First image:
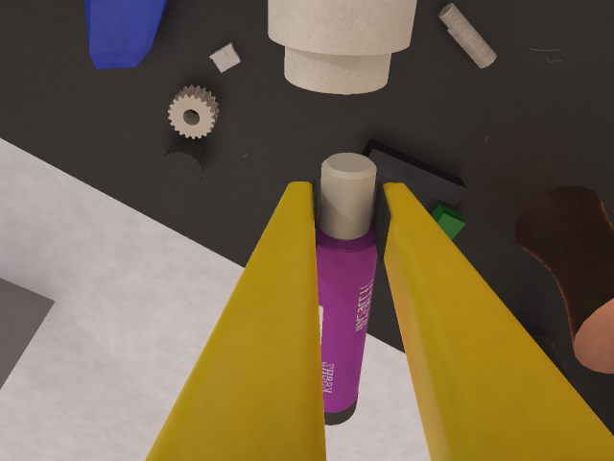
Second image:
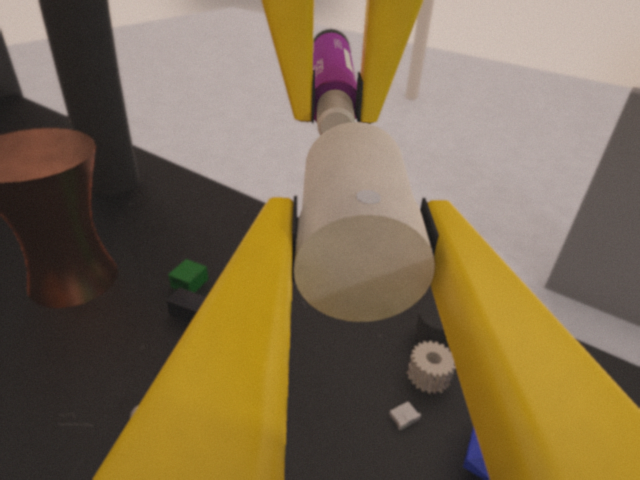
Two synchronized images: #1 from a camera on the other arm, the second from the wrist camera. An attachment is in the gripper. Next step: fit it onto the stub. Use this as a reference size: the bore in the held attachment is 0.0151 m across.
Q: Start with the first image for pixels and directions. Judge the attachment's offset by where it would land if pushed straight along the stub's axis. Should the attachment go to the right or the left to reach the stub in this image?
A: The right

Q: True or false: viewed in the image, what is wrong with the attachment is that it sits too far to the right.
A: False
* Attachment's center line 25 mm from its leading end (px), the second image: [356, 193]
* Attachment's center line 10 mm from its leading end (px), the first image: [339, 33]
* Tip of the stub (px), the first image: [349, 162]
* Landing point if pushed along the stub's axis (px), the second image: [349, 129]
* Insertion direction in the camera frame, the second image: [-0.01, -0.61, 0.79]
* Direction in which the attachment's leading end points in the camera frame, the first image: [-0.04, 0.81, 0.58]
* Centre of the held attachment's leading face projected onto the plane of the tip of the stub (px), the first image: [330, 160]
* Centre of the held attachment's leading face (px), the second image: [352, 155]
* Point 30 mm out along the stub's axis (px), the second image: [339, 164]
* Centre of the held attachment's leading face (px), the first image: [335, 77]
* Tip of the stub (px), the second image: [336, 127]

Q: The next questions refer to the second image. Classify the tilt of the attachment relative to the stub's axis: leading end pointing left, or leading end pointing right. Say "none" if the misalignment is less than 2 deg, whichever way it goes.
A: none
